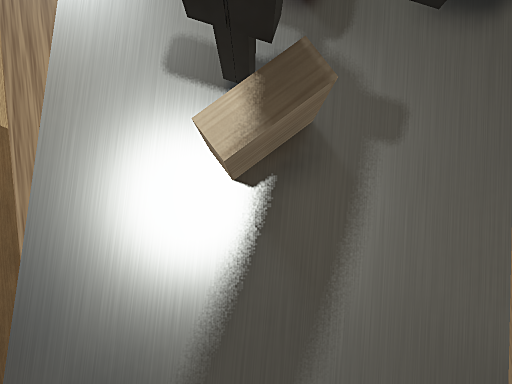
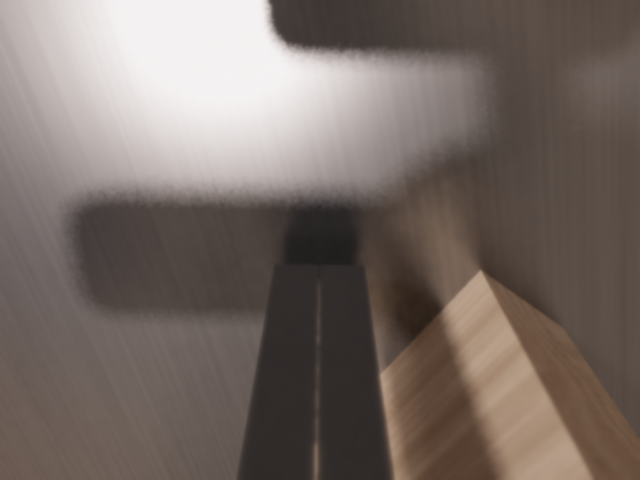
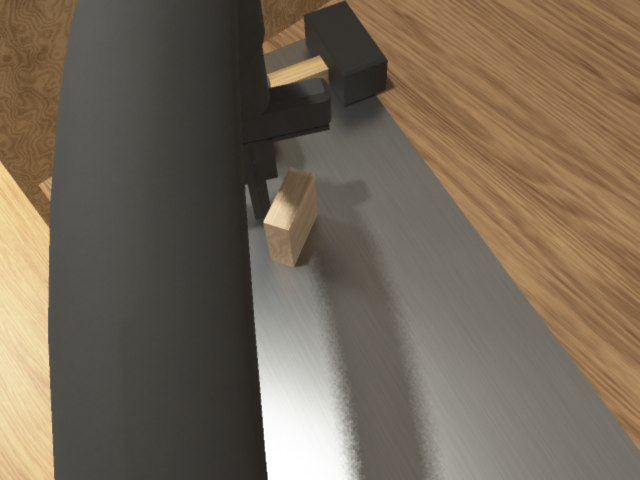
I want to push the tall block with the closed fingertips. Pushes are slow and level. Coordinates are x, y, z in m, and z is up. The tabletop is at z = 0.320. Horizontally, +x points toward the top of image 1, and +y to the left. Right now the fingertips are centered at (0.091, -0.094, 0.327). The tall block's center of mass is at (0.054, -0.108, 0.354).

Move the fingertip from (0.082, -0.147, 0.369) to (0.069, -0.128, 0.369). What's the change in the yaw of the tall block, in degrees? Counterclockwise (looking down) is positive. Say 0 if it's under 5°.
0
